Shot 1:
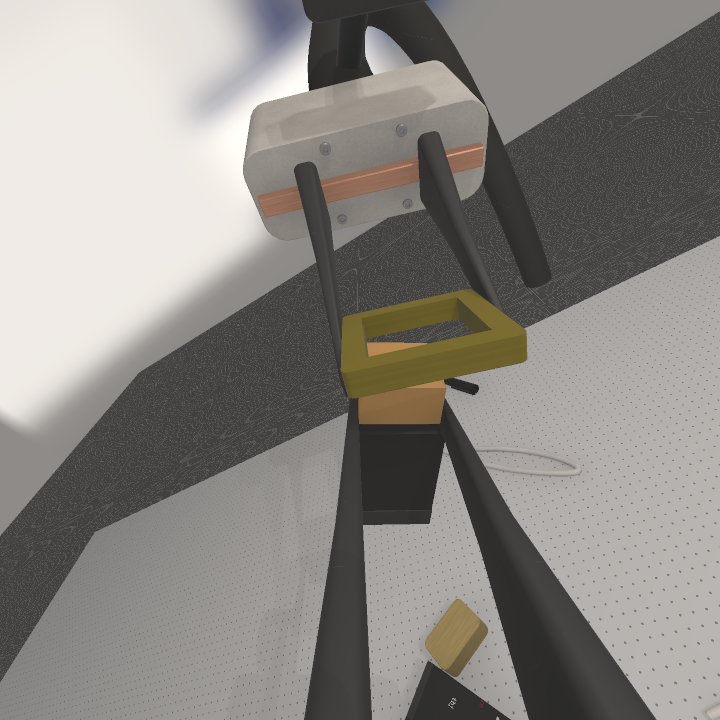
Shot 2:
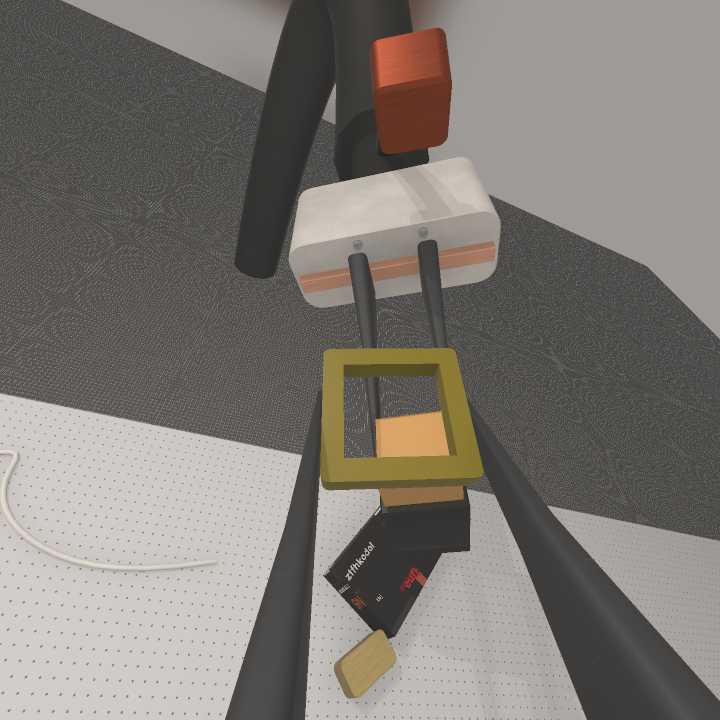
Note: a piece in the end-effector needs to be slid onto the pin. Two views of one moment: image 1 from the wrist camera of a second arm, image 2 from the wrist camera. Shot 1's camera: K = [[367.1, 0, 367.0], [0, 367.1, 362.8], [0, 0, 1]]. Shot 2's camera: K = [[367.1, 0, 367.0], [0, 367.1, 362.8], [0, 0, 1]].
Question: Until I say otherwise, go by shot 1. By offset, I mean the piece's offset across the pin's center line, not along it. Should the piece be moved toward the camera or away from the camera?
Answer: away from the camera
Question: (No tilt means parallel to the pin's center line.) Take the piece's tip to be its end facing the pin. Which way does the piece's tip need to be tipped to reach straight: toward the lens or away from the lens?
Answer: Away from the lens, by 5°.
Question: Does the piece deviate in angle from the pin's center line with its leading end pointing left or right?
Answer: right
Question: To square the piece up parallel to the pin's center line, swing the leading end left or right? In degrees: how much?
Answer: left, 15°
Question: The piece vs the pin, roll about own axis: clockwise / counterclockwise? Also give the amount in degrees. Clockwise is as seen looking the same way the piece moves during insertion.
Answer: counterclockwise, 1°
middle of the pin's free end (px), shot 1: [398, 359]
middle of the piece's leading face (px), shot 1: [421, 346]
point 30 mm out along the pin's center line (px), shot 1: [406, 267]
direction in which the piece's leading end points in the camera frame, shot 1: [0.21, 0.88, 0.42]
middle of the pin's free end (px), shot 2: [414, 444]
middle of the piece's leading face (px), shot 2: [393, 417]
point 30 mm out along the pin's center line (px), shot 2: [403, 386]
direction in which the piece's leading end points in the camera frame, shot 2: [-0.05, 0.58, 0.81]
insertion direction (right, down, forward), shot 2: [0.19, 0.67, 0.72]
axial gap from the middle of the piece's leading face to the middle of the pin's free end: 8.1 mm
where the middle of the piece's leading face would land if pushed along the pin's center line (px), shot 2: [396, 431]
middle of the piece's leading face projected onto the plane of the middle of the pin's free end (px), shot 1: [418, 369]
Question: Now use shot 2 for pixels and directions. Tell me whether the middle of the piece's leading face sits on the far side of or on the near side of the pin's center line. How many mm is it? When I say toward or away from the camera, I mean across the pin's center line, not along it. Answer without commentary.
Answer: far side, 6.2 mm
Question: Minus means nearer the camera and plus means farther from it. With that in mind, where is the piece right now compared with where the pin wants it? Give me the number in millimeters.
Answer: +6.2 mm
